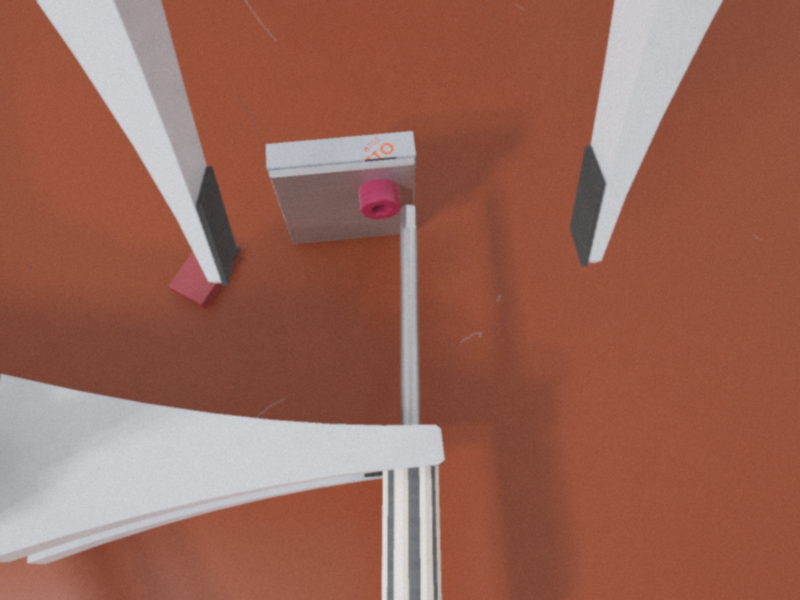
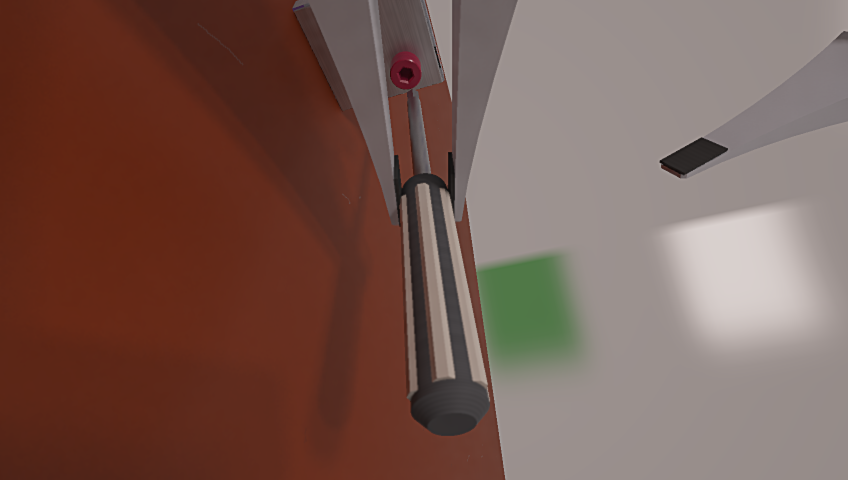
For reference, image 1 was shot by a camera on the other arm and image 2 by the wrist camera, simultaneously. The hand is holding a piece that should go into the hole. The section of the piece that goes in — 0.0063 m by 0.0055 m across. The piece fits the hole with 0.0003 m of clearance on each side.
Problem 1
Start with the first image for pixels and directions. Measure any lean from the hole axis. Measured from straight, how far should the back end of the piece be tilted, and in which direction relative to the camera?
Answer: 4°, away from the camera

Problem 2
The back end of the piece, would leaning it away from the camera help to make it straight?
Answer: Yes

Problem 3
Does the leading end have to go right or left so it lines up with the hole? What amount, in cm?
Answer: left, 1.02 cm

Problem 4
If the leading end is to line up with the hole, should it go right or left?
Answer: left

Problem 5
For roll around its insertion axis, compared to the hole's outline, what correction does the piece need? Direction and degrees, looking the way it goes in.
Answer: Counterclockwise 14°

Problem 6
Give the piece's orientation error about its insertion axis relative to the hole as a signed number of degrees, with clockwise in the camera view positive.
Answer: 14°

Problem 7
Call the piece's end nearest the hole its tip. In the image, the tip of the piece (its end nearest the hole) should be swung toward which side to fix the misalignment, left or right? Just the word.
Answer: left

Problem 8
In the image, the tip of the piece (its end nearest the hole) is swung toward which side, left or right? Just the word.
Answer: right
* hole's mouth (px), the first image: (381, 210)
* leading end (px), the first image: (408, 208)
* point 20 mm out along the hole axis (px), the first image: (386, 260)
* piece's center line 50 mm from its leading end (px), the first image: (409, 336)
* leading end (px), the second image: (412, 94)
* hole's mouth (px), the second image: (405, 75)
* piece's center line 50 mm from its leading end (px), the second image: (418, 142)
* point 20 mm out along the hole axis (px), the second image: (405, 96)
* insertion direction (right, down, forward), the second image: [-0.03, -0.74, 0.68]
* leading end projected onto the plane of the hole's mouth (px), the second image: (412, 94)
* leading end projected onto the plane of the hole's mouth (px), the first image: (408, 207)

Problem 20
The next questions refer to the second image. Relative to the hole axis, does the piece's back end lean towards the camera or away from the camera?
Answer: towards

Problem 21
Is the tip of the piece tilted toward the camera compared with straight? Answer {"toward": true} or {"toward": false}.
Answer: {"toward": false}
